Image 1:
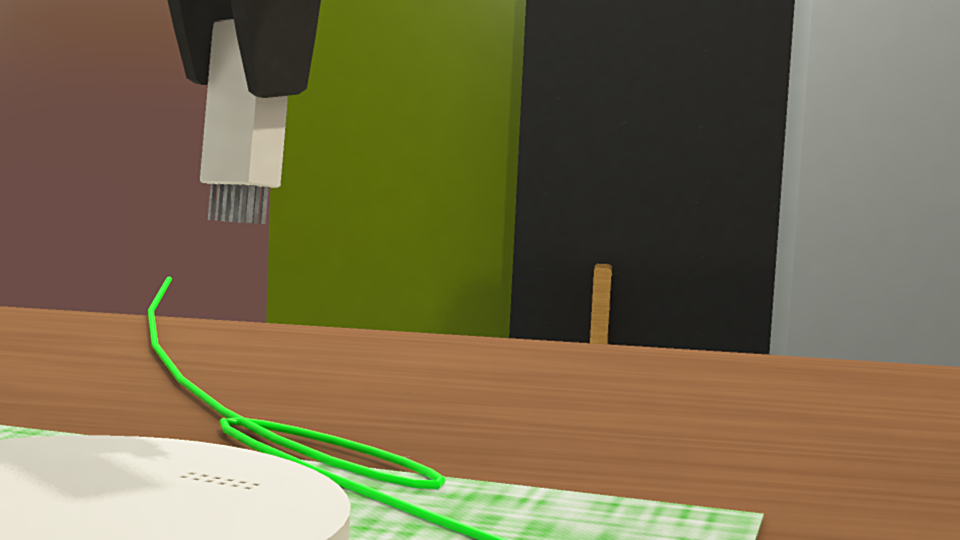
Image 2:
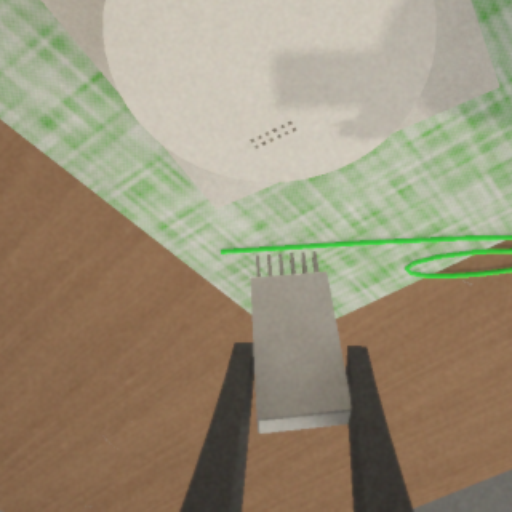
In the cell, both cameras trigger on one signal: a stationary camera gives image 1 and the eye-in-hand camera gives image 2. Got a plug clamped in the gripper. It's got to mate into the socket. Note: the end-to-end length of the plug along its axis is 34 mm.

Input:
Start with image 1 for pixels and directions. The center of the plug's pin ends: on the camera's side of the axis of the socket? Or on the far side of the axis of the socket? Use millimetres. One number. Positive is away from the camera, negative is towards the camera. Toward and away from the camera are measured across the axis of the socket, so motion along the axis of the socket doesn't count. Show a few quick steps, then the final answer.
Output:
Image 1: tip at (236, 222), socket at (219, 480)
Image 2: tip at (285, 257), socket at (273, 135)
Let g be the gap along the axis, d the offset away from image 1's camera, and s the offset to the right in image 1
s ≈ 1.6 mm
In image 1 it looks 43.2 mm out along the axis: 0.96 g + 0.27 d = 43.2
In image 2 it looks 3.0 mm across the axis (right is positive): 0.88 d - 0.48 s = 3.0
Solving: g = 43.8 mm, d = 4.3 mm
=> 4.3
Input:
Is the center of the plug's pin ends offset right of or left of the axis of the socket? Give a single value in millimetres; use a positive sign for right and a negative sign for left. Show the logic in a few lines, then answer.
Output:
Tip at (236, 222), socket at (219, 480)
Gap along the axis ≈ 43.6 mm
Pushed straight in, it lands at (229, 473)
Its miss has a component of 9.5 px right
Scale that way ≈ 5.93 px/mm
Offset = 9.5 / 5.93 = 1.6 mm
=> 1.6
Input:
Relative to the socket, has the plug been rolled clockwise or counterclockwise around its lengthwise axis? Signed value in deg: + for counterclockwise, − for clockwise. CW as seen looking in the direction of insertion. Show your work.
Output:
Across its tip, its midline runs from (227, 221) to (244, 222)
Matched to the socket, that would run from (230, 221) to (241, 222)
So it's rolled about 28° clockwise
=> -28
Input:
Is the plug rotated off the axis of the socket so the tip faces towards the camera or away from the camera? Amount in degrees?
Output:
7° towards
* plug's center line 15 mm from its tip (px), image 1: (243, 133)
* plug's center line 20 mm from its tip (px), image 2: (295, 343)
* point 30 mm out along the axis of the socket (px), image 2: (272, 204)
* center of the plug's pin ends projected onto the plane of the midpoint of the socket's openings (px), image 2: (283, 145)
